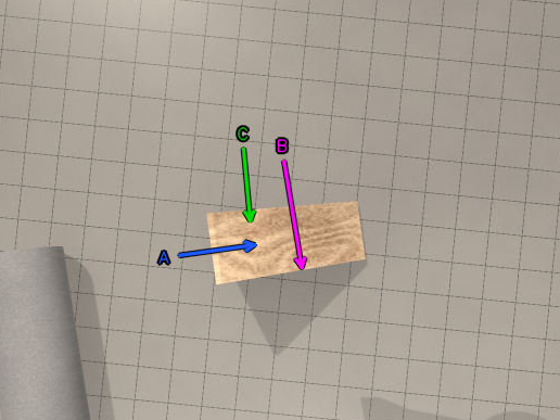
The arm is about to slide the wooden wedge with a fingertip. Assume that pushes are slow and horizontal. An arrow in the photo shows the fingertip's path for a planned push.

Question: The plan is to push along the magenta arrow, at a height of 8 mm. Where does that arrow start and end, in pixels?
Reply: From [284, 161] to [301, 267]

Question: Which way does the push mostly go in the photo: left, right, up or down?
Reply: down

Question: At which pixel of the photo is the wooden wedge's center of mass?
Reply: [274, 241]

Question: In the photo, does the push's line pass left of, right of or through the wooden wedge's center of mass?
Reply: Right of it

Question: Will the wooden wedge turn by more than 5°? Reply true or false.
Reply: true
